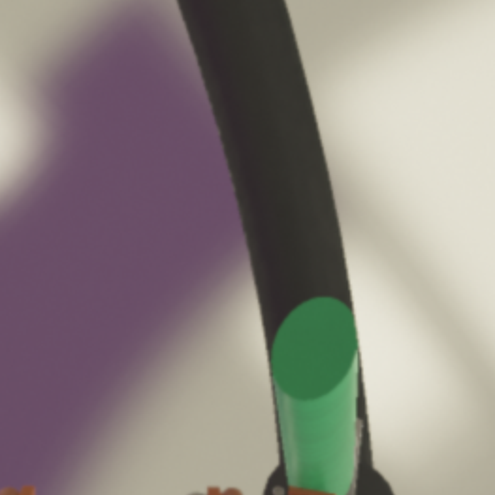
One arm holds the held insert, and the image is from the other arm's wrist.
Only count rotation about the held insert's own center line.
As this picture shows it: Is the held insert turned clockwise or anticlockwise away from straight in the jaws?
clockwise

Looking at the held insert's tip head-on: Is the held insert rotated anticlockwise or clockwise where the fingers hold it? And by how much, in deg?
clockwise, 10 degrees

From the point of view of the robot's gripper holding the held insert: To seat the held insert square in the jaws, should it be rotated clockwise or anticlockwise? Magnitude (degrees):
clockwise, 10 degrees

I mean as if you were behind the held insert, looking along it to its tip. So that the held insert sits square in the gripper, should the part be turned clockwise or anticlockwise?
clockwise
